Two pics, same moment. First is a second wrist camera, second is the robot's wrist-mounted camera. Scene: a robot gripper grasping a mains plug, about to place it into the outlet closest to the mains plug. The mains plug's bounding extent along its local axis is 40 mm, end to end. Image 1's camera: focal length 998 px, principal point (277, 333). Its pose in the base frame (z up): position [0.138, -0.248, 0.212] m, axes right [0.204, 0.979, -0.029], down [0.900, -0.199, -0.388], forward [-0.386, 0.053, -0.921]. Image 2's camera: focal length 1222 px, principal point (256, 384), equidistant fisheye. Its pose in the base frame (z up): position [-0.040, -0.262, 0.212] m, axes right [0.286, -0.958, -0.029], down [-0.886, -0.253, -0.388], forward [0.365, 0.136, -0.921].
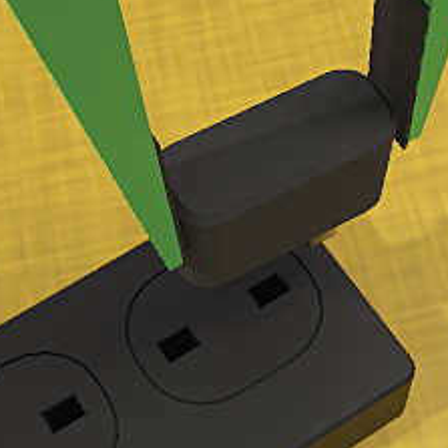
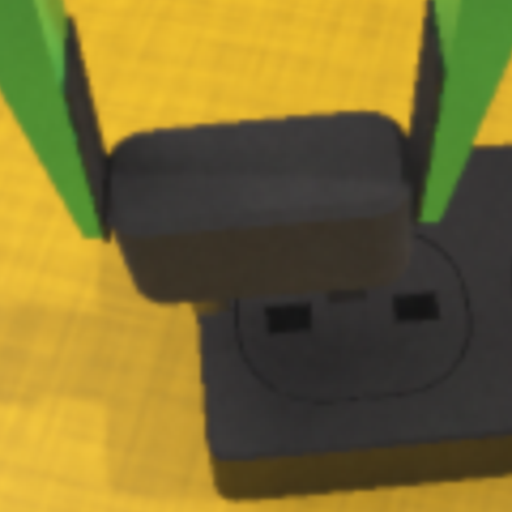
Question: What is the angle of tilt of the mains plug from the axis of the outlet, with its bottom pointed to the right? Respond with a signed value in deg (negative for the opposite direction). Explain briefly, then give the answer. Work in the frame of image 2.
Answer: Bottom at (279, 297)
30 mm back along its center line: (261, 203)
If it were straight, that would be at (276, 202)
The difference has a component of 14.9 px to the left
At about 7.04 px/mm, that's 14.9 / 7.04 = 2.1 mm
Its rear end leans asin(2.1 / 30) = 4° that way, so its bottom points to the right
Final answer: +4
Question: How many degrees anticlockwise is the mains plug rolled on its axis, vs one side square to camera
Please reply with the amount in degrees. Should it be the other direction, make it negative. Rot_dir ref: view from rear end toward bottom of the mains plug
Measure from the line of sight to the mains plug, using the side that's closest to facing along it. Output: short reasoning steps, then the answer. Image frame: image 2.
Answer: Across its bottom, its midline runs from (193, 305) to (365, 290)
Square to the camera, that would run from (194, 313) to (364, 282)
So it's rolled about 6° clockwise
Final answer: -6
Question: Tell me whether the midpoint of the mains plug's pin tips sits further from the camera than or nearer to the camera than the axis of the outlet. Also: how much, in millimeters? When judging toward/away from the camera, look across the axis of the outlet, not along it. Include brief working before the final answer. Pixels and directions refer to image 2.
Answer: Image 2: bottom at (279, 297), outlet at (352, 311)
Image 1: bottom at (270, 258), outlet at (224, 316)
Let g be the gap along the axis, d the offset away from image 2's camera, and s the offset to the right in image 2
s ≈ -12.5 mm
In image 2 it looks 1.1 mm out along the axis: 0.44 g + 0.89 d + 0.06 s = 1.1
In image 1 it looks 9.5 mm out along the axis: 0.41 g - 0.88 d - 0.22 s = 9.5
Solving: g = 10.2 mm, d = -2.9 mm
Final answer: Nearer, 2.9 mm
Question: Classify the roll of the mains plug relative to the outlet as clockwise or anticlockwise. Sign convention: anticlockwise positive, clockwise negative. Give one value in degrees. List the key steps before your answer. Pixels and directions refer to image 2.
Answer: Across its bottom, its midline runs from (193, 305) to (365, 290)
Matched to the outlet, that would run from (193, 308) to (364, 287)
So it's rolled about 2° clockwise
Final answer: -2
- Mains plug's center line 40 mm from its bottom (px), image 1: (277, 139)
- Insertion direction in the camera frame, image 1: [0.03, 0.39, 0.92]
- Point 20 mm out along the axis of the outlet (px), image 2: (358, 255)
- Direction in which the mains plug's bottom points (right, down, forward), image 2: [0.10, 0.38, 0.92]
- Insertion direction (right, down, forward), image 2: [0.03, 0.39, 0.92]
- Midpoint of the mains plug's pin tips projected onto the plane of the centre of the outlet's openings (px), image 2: (279, 324)
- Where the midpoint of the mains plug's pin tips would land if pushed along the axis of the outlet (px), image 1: (272, 280)
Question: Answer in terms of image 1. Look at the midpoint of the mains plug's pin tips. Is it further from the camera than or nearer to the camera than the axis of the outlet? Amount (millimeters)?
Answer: Further, 6.6 mm
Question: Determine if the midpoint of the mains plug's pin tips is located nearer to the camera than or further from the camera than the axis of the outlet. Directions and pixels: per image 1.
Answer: Further
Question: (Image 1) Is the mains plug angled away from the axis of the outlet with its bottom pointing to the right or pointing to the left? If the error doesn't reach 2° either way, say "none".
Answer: Left
